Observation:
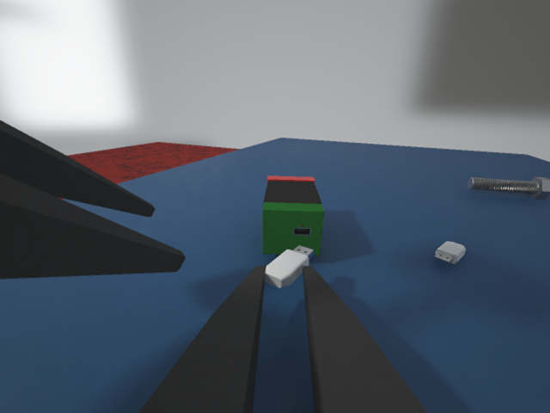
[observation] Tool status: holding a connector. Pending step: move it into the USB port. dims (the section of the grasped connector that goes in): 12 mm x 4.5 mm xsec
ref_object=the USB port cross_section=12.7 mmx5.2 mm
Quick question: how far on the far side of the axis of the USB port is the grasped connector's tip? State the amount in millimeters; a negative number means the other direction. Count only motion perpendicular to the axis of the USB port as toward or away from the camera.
-0.4
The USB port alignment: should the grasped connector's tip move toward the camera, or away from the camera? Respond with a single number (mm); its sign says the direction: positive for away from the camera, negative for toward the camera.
0.4
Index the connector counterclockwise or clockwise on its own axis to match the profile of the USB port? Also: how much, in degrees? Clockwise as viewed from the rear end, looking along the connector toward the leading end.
1° clockwise
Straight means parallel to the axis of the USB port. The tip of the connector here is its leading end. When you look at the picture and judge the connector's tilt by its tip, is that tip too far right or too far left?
The tip is too far right.
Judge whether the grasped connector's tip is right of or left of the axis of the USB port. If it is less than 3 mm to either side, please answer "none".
none
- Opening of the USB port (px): [302, 231]
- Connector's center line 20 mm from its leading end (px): [291, 263]
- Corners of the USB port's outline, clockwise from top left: [294, 228], [310, 228], [309, 234], [294, 234]
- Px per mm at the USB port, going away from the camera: 1.1
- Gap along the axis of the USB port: 30.7 mm
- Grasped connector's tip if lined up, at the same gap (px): [304, 250]
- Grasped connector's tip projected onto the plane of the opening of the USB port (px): [303, 231]
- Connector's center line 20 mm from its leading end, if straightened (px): [308, 266]
